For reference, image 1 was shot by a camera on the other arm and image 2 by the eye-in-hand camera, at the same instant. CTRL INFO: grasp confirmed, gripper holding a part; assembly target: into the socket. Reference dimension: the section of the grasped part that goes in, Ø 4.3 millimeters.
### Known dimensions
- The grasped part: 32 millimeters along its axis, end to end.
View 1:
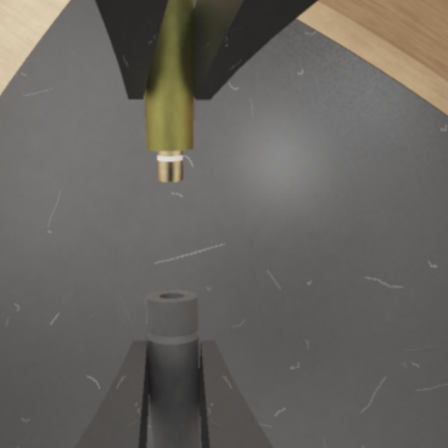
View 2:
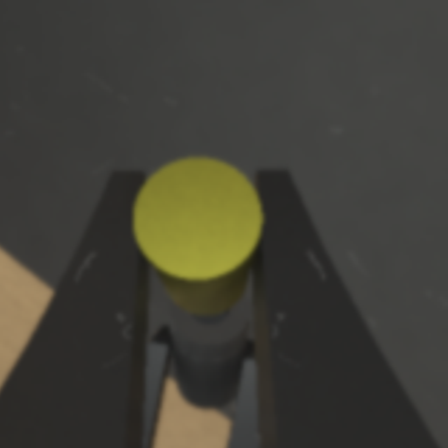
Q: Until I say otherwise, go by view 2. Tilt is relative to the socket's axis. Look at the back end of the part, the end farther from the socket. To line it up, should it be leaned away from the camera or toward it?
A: Away

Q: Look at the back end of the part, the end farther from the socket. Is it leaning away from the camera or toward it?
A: Toward it

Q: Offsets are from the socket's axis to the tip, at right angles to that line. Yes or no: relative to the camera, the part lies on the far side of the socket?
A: No

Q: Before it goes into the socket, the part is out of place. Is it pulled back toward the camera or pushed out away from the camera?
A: Pulled back

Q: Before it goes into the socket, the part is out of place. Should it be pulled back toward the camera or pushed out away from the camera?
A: Pushed out
